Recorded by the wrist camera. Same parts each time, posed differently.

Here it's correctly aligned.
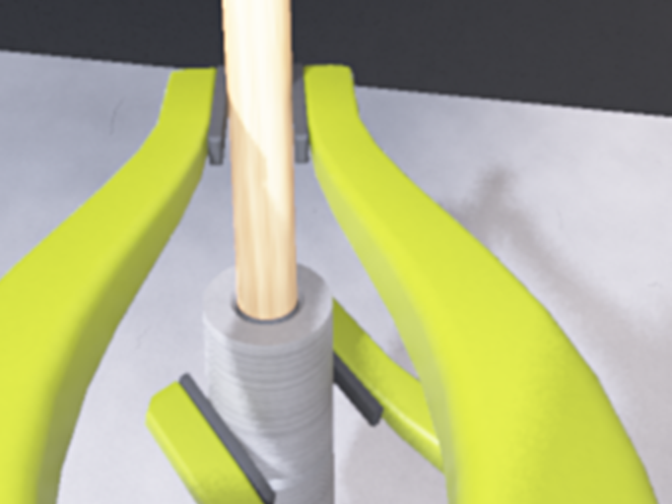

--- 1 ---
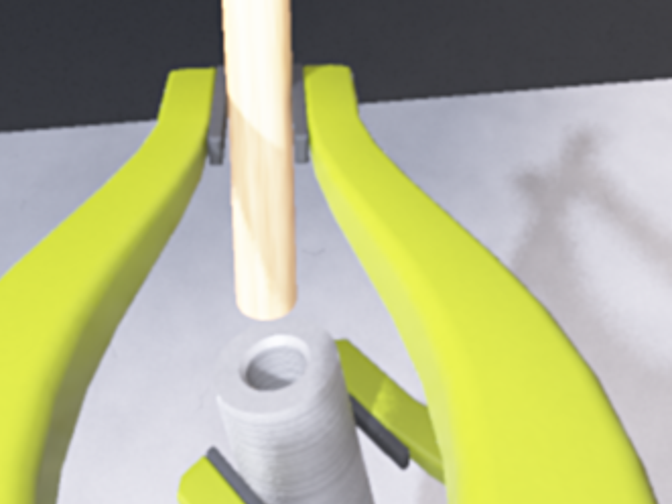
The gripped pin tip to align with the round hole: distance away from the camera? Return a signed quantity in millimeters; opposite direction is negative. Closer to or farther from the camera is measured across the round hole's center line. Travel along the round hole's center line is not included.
-0.5

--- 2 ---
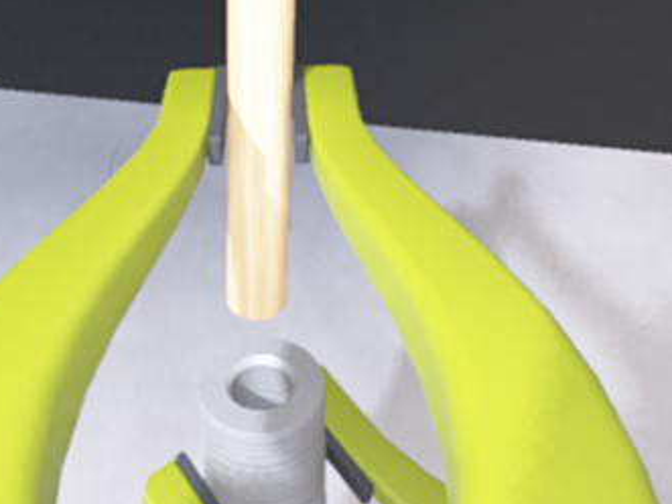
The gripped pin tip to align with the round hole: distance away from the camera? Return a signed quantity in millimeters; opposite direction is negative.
0.0

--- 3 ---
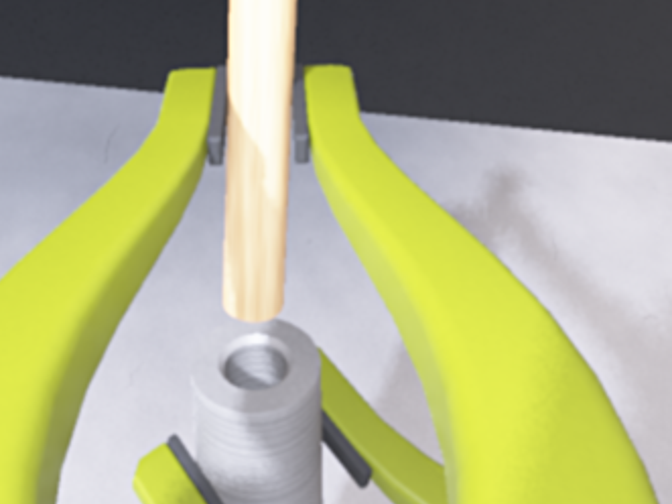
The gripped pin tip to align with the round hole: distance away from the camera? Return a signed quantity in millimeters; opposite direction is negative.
-1.9

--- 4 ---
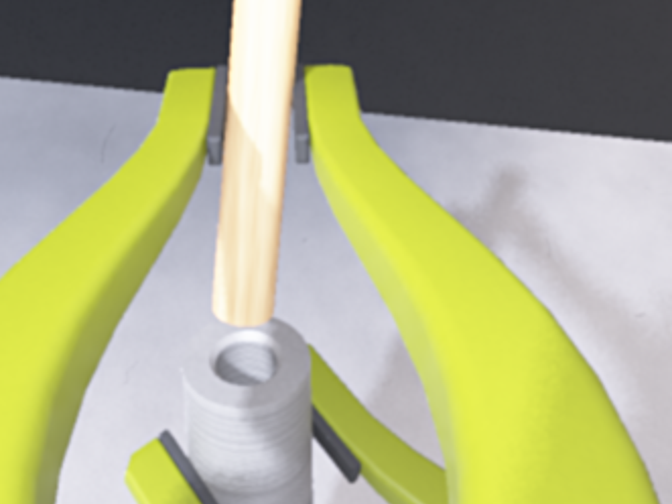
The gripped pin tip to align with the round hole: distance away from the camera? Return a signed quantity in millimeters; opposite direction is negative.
2.0

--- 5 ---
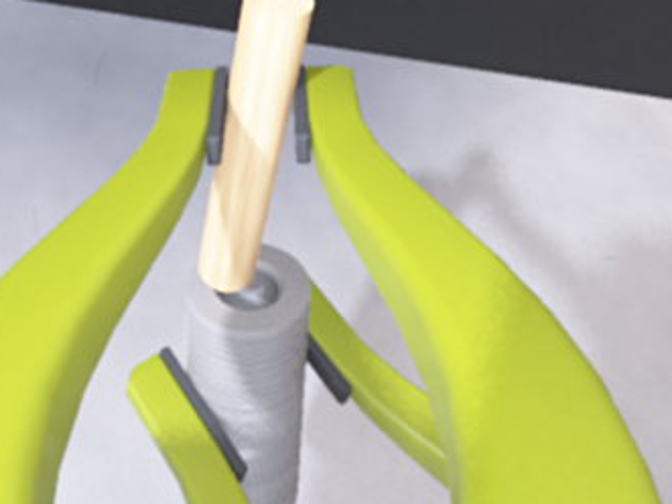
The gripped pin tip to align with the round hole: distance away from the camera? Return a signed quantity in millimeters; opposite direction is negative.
-2.5

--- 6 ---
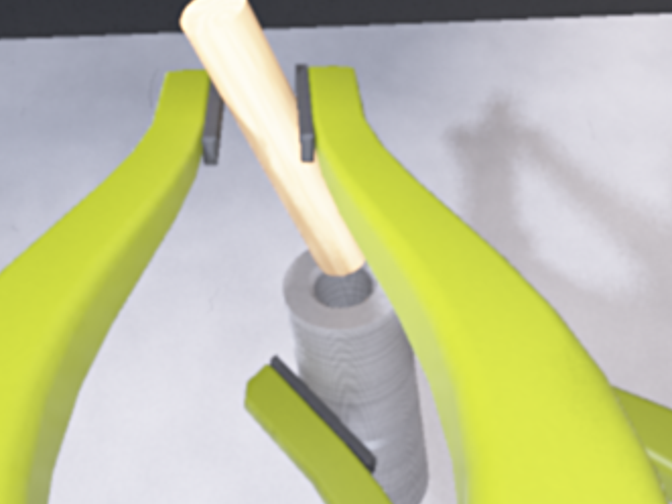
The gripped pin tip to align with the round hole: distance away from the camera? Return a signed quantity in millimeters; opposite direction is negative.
-2.1
